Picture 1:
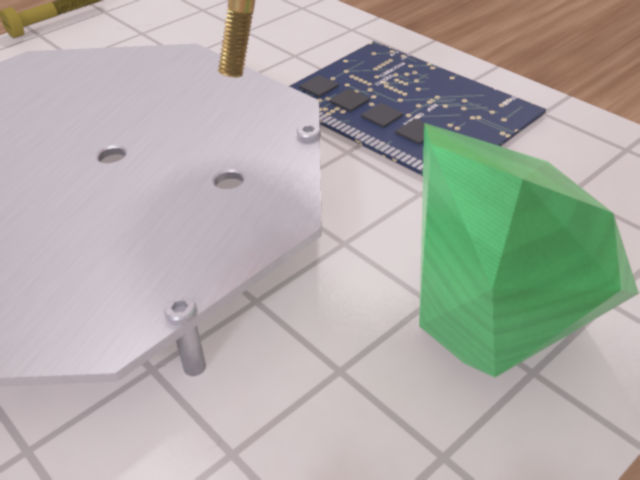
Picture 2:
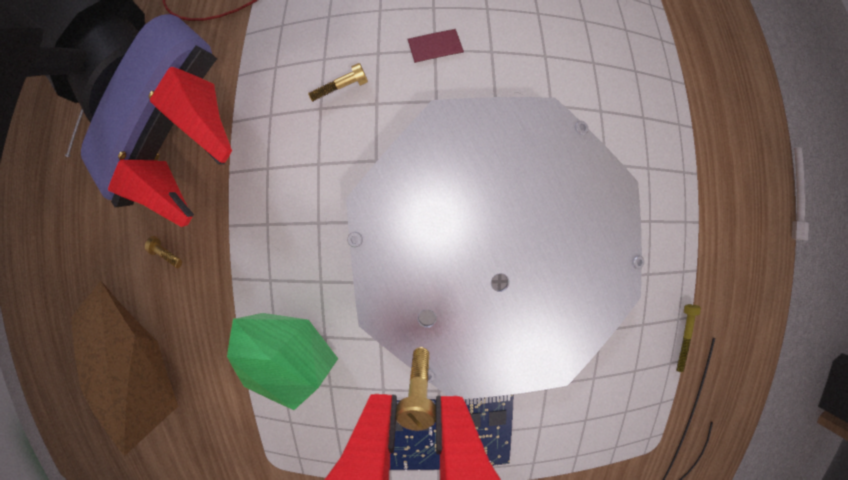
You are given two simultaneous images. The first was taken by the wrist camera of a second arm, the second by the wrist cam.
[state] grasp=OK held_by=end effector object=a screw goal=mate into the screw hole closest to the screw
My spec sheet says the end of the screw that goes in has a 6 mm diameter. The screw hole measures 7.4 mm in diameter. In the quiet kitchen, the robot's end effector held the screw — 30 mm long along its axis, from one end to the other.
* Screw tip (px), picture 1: [230, 73]
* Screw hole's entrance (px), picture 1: [228, 179]
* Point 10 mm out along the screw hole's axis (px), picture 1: [223, 145]
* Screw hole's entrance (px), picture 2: [427, 318]
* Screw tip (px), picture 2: [421, 353]
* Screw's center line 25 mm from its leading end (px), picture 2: [416, 408]
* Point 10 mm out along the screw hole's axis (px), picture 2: [426, 325]
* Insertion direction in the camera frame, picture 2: [0.03, -0.06, 1.00]
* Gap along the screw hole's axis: 28.4 mm
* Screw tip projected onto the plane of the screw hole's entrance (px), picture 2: [423, 327]
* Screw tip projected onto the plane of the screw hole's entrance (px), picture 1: [244, 174]
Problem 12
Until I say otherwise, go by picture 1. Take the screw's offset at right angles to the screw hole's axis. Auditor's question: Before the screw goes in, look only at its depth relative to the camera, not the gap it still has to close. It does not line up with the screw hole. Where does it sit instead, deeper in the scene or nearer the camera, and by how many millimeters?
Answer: Deeper in the scene, 1.0 mm
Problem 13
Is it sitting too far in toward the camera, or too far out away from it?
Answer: Too far out away from it
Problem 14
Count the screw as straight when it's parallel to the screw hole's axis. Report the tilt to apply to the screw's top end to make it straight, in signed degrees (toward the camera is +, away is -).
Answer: +9°
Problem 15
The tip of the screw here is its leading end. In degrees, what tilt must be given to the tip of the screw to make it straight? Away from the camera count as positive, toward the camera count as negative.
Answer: +9°
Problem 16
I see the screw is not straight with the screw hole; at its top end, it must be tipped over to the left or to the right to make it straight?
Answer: It must be tipped to the left.
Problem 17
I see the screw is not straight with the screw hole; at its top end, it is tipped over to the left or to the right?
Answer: It is tipped to the right.
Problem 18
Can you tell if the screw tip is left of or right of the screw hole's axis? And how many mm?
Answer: Right, 4.1 mm
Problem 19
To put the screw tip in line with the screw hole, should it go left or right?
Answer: Left
